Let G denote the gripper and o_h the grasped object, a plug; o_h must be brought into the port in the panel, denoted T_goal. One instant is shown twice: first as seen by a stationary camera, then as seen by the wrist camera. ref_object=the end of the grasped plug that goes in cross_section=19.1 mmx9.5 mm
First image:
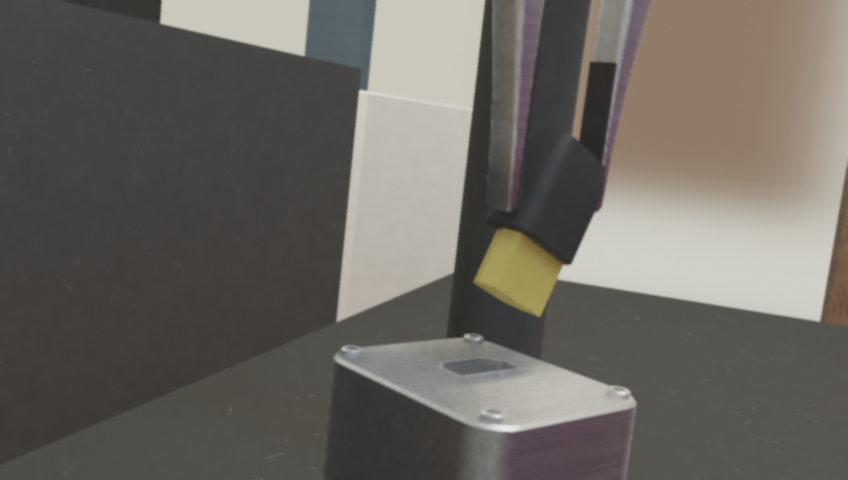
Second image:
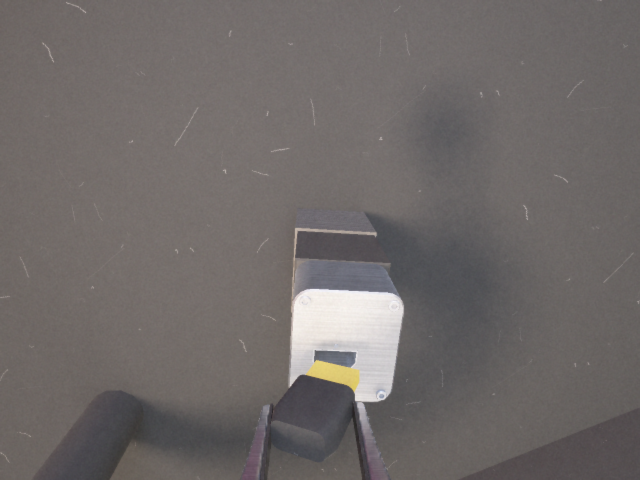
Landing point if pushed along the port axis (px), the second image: (334, 350)
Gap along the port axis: 0.0179 m
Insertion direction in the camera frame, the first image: [-0.11, 0.99, 0.13]
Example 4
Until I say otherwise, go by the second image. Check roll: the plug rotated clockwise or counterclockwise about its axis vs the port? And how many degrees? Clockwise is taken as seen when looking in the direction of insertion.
Counterclockwise, 5°
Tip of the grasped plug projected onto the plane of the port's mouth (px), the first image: (494, 372)
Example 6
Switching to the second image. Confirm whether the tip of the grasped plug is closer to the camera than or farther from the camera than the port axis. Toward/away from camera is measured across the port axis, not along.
Closer
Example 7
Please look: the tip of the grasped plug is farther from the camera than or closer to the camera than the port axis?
Closer
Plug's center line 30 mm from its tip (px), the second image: (308, 422)
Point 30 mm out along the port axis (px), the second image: (340, 406)
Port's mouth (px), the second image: (334, 360)
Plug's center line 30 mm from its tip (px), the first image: (555, 183)
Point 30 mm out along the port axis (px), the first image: (491, 242)
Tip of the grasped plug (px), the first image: (503, 298)
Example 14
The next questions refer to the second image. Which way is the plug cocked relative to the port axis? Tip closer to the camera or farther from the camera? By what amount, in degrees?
Farther, 6°
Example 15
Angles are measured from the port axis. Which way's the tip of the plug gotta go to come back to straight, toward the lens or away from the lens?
Toward
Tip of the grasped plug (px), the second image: (337, 374)
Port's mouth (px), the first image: (476, 366)
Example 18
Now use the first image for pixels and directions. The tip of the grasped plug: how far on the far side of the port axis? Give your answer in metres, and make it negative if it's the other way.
-0.0035
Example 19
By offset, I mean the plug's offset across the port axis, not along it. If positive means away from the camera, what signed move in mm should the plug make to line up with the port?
+3.5 mm
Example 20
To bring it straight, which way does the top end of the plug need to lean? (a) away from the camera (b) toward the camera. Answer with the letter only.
b
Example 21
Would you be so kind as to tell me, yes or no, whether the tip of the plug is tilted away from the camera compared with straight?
No
